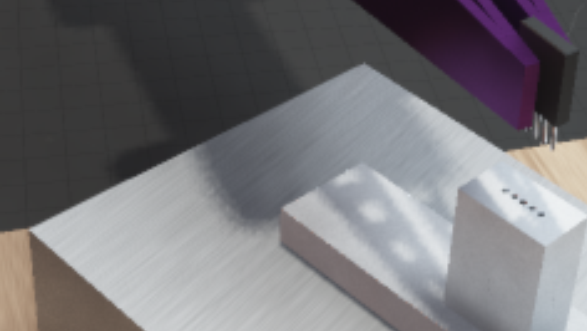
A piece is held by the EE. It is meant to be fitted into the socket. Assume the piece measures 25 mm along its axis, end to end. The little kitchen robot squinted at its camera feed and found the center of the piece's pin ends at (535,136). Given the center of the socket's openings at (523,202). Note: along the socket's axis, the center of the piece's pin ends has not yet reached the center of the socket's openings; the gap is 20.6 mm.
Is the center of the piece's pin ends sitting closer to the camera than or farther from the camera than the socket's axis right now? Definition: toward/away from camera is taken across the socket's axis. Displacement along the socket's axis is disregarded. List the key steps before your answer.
Tip at (535,136), socket at (523,202)
Gap along the axis ≈ 20.6 mm
Pushed straight in, it lands at (523,213)
Its miss has a component of 11.0 px closer to the camera
Scale that way ≈ 2.98 px/mm
Offset = 11.0 / 2.98 = 3.7 mm
=> closer
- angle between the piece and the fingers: 90°
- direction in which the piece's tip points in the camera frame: [-0.09, 0.81, 0.57]
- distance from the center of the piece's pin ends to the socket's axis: 3.7 mm
